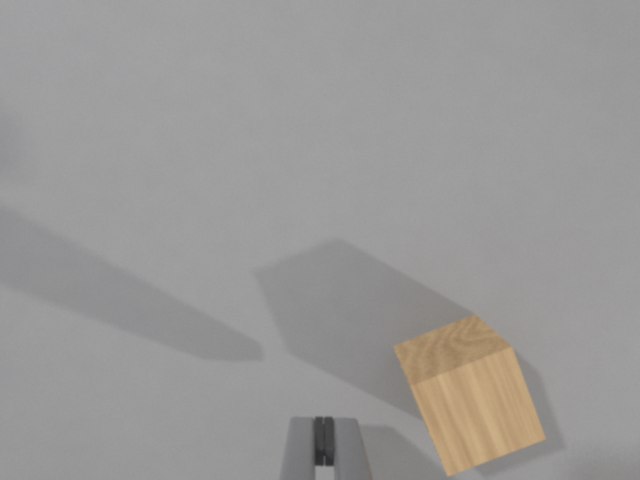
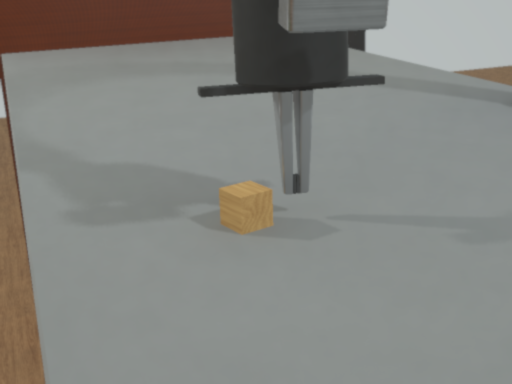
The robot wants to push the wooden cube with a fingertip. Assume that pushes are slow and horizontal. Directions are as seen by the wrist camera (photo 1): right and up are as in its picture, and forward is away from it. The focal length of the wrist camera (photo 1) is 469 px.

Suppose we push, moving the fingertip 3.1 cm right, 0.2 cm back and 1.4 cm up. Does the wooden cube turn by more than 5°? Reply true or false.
true

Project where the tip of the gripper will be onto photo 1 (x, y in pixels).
(436, 377)

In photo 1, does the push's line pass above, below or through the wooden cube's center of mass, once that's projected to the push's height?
Above it

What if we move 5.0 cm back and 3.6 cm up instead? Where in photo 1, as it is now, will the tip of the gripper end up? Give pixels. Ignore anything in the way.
(325, 331)
